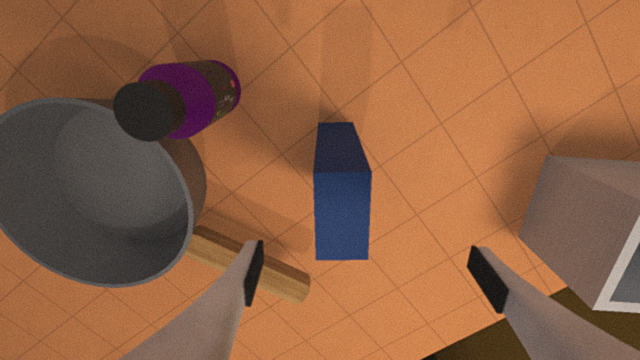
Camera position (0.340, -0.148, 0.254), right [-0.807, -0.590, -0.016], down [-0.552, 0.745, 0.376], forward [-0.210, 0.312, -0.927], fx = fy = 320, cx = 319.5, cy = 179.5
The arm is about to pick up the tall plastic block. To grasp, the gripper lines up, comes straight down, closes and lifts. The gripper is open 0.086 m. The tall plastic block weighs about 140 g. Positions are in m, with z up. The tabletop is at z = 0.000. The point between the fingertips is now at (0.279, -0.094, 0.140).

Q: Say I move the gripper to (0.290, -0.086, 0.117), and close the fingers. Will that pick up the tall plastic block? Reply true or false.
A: false

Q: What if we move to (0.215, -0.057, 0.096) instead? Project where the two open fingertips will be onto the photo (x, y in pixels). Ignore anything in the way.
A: (330, 301) and (467, 305)
